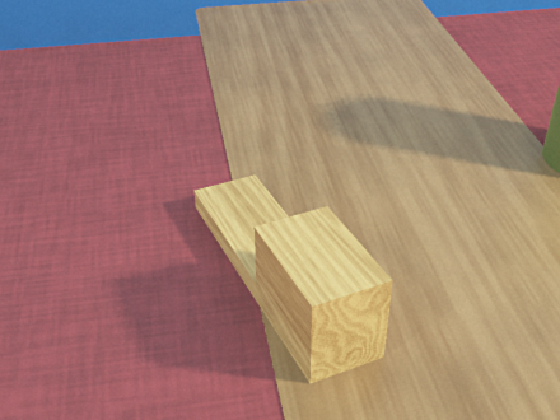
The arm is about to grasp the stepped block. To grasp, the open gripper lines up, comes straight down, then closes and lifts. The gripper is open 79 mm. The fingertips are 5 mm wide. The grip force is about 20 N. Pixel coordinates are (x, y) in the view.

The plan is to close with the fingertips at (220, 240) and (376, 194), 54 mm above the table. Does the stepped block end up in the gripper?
No
